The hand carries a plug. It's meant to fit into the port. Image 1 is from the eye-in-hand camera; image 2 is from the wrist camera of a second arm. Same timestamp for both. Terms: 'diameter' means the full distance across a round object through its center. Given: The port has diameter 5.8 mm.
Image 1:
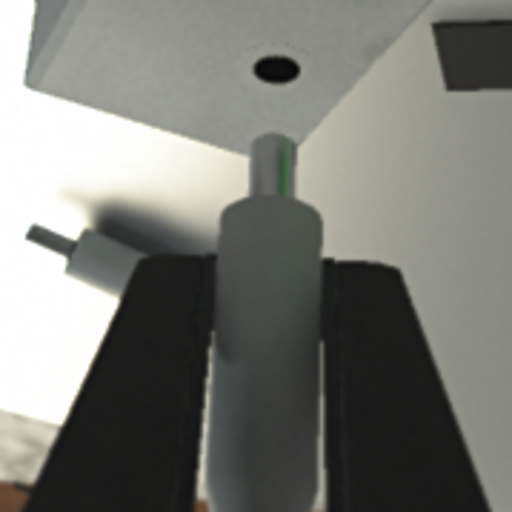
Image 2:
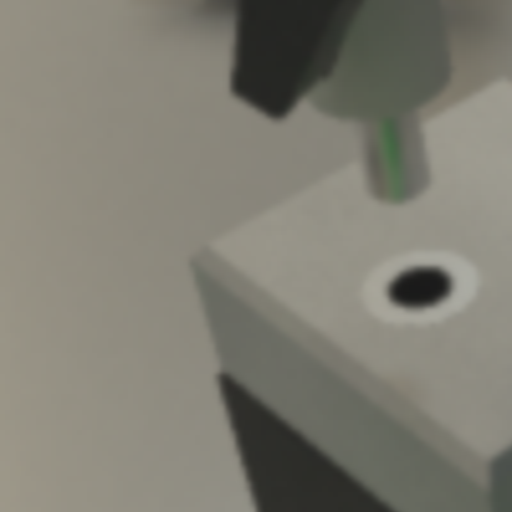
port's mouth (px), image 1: (276, 69)
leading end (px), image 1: (273, 141)
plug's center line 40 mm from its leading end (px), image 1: (262, 464)
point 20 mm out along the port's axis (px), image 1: (271, 211)
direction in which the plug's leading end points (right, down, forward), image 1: [0.02, -0.87, 0.49]
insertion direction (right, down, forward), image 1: [0.02, -0.87, 0.49]
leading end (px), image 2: (399, 189)
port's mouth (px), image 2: (420, 287)
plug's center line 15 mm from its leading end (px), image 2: (368, 33)
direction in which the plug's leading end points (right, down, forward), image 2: [0.07, 0.72, 0.69]
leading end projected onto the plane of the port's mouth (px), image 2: (419, 287)
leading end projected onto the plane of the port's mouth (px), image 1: (276, 70)
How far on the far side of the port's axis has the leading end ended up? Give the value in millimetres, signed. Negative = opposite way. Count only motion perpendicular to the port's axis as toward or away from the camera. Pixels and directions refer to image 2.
0.1
